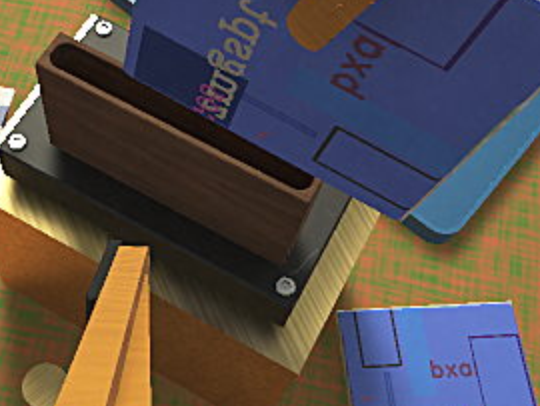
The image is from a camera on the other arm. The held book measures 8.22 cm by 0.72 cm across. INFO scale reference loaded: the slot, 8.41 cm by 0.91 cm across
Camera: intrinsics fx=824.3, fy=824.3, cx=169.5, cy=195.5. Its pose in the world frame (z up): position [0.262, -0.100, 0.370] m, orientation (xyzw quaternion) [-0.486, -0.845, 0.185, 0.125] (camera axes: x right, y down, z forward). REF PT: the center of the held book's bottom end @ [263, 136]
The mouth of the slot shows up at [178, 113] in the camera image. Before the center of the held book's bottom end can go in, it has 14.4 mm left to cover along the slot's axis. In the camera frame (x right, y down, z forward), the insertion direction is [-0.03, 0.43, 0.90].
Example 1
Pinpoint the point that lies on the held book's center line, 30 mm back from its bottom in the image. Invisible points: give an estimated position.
[296, 74]

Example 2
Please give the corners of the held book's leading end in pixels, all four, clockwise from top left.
[134, 55], [404, 202], [396, 220], [124, 71]

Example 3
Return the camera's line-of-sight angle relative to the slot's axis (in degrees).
32°

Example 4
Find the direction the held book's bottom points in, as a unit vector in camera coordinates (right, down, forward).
[-0.15, 0.40, 0.90]

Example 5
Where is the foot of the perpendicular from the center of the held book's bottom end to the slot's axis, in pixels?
[180, 85]

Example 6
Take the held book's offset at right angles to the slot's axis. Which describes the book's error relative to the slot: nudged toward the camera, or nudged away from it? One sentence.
It's nudged toward the camera.

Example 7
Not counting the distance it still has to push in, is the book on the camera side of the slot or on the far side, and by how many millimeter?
On the camera side, 11.5 mm.

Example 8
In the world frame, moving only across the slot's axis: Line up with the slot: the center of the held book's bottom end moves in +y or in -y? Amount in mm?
-y, 26.1 mm

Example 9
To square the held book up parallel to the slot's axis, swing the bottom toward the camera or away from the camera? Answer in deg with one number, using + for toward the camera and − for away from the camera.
1

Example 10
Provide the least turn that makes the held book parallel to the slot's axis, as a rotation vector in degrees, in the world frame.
[7, 2, 0]

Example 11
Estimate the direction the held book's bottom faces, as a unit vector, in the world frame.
[0.03, -0.11, -0.99]

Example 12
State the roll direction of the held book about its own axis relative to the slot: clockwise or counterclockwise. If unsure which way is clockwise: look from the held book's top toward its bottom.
Counterclockwise

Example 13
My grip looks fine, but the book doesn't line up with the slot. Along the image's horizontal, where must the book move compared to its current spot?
To the left of it.

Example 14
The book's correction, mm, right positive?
-23.5 mm

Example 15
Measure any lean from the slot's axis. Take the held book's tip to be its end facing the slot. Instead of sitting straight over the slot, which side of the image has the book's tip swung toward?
Left

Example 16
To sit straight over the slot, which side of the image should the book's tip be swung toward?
Right
